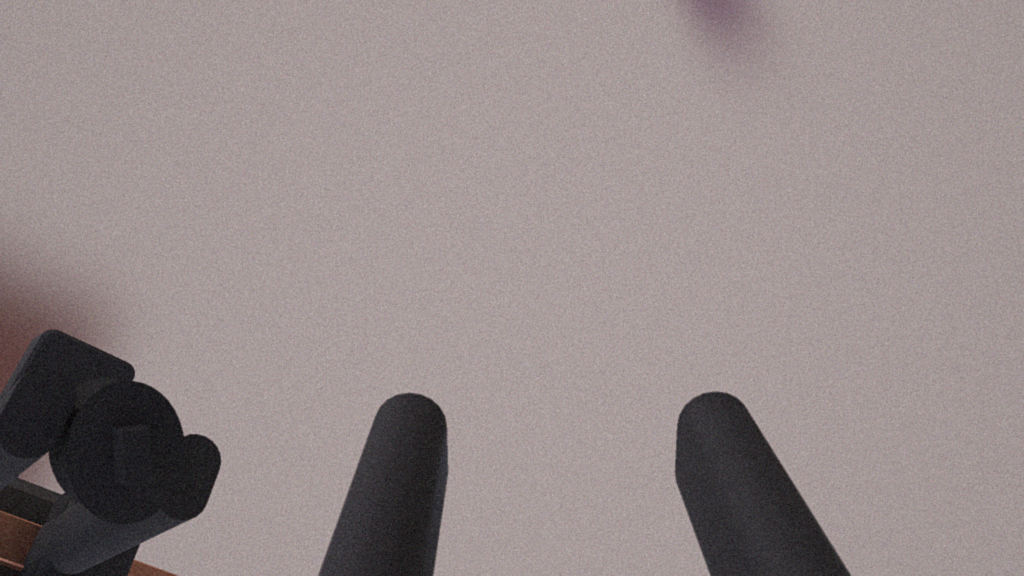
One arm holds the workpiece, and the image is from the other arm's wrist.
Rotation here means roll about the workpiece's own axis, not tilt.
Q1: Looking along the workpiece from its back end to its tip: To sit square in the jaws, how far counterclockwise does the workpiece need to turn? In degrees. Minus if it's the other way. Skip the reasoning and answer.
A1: 32
